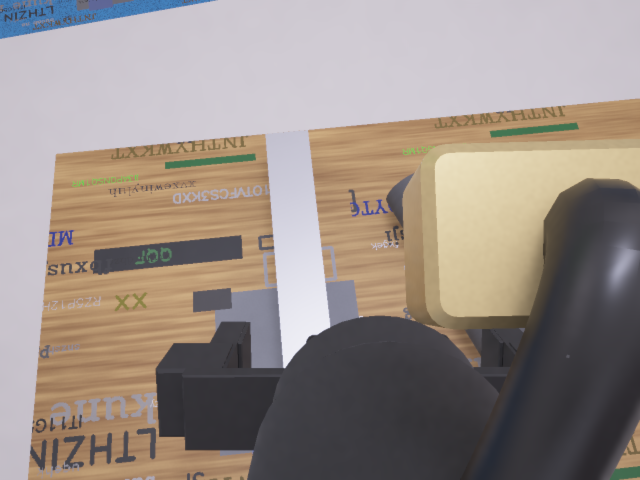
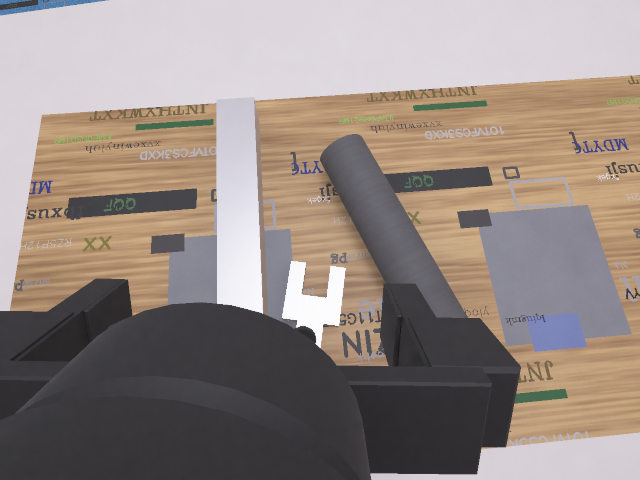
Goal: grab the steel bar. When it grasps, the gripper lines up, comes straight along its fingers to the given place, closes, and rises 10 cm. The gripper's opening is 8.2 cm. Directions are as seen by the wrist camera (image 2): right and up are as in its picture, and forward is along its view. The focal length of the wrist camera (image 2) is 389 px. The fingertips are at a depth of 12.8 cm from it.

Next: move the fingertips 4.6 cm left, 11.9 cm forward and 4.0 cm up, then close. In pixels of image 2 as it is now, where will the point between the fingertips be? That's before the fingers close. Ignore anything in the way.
[215, 212]

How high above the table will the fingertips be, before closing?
1.6 cm

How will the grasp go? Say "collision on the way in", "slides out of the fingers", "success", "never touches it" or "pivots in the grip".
success

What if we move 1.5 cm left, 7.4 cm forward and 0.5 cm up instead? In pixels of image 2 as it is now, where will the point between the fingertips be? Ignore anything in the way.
[250, 273]

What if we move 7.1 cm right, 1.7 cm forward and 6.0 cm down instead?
[454, 462]
